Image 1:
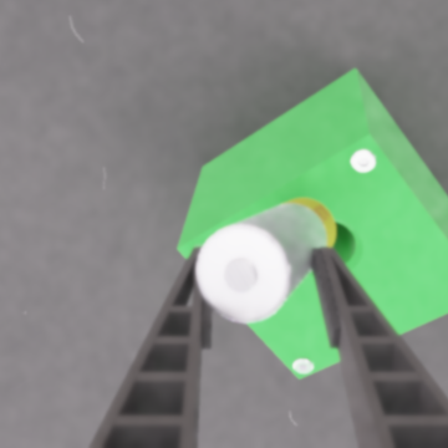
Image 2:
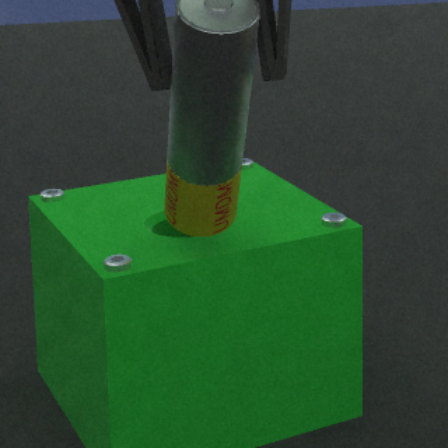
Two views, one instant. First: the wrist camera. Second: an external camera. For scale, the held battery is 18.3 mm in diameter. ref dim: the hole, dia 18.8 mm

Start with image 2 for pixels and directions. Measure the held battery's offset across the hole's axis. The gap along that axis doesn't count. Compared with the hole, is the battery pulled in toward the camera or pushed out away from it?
Pulled in

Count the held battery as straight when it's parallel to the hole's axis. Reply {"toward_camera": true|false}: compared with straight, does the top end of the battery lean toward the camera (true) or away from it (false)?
{"toward_camera": true}

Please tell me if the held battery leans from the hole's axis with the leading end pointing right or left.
left
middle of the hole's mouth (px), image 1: (325, 248)
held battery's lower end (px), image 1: (304, 229)
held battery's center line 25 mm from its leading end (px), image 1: (286, 242)
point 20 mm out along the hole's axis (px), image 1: (327, 292)
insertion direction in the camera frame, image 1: [0.12, -0.46, 0.88]
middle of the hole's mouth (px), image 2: (186, 221)
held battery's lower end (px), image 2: (200, 209)
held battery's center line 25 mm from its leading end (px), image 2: (206, 138)
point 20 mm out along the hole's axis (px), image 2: (184, 149)
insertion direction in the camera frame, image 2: [0.01, 0.98, 0.18]
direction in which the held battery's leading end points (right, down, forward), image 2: [-0.10, 0.78, 0.62]
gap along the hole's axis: 8.1 mm
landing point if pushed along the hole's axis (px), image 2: (201, 240)
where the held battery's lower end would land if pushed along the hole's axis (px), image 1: (304, 213)

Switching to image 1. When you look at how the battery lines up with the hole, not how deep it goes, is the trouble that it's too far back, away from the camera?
No

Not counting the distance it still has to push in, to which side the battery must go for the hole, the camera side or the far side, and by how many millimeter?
To the far side, 12.9 mm.
